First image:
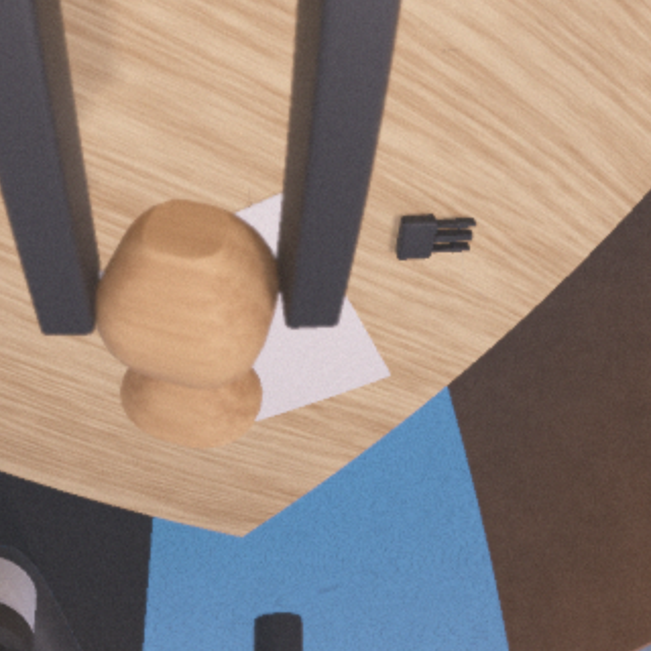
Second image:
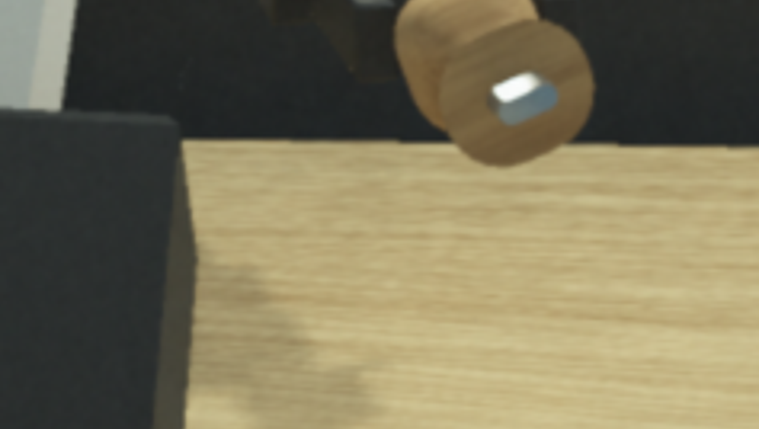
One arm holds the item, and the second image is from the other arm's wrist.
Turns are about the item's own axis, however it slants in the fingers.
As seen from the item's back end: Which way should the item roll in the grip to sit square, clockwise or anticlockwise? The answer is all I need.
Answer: anticlockwise
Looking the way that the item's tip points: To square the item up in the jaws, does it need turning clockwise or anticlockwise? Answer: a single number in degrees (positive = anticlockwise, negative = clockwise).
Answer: +19.8
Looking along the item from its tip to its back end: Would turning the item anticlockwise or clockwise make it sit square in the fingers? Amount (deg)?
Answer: clockwise, 19.8°
